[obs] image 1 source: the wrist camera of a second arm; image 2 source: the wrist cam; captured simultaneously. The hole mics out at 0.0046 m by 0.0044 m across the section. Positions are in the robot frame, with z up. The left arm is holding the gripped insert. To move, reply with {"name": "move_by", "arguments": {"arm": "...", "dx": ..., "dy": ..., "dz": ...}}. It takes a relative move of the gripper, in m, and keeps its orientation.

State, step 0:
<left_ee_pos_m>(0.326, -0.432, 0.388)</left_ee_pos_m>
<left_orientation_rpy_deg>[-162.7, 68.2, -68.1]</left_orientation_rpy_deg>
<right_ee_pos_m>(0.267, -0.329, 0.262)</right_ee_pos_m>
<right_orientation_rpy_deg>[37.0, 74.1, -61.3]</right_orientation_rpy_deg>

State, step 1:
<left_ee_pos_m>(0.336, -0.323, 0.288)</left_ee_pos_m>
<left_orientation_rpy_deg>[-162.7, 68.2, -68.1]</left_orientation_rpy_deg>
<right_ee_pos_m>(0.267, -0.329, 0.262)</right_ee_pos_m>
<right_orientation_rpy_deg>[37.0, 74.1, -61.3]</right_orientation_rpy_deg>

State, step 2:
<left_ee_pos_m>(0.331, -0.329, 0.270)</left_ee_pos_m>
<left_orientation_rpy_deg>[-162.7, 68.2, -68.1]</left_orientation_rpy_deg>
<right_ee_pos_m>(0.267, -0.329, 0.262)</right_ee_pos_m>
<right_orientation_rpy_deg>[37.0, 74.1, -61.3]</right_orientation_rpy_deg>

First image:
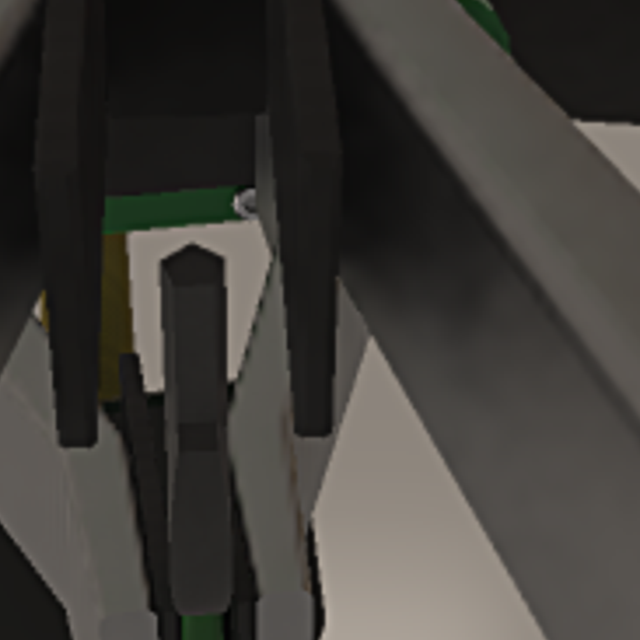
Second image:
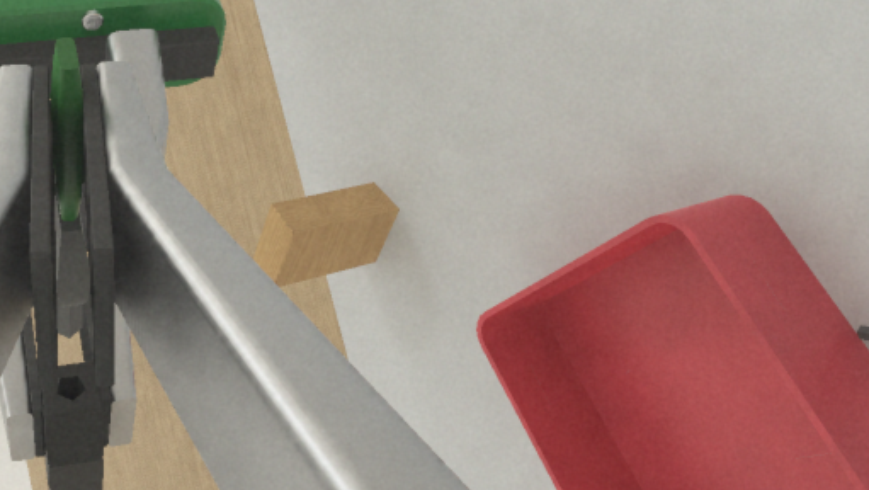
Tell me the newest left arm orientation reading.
[-162.7, 68.2, -68.1]
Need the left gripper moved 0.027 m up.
{"name": "move_by", "arguments": {"arm": "left", "dx": 0.000, "dy": 0.000, "dz": 0.027}}
